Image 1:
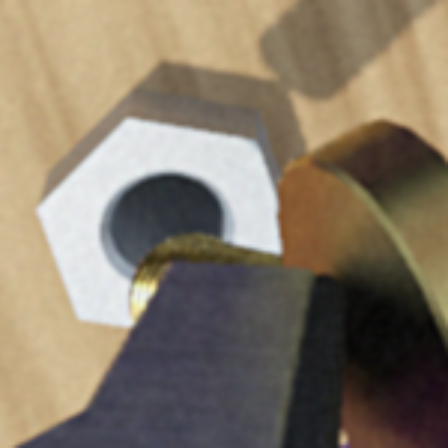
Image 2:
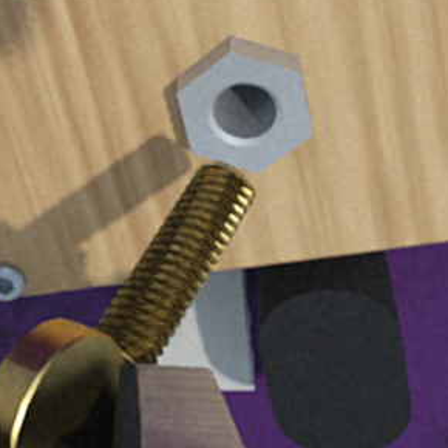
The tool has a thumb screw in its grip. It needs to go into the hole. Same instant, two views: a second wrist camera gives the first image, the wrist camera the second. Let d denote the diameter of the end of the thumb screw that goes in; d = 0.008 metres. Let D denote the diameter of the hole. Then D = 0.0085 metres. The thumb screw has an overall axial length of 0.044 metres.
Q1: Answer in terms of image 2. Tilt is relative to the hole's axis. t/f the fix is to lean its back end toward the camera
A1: true

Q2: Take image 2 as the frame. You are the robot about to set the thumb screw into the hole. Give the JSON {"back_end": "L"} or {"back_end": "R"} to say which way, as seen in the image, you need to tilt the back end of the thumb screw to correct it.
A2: {"back_end": "R"}

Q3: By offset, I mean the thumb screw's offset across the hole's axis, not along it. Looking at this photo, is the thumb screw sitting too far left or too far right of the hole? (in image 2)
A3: It's sitting too far left.

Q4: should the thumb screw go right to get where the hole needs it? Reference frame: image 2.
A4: yes

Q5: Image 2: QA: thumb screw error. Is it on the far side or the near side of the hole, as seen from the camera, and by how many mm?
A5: Far side, 2.2 mm
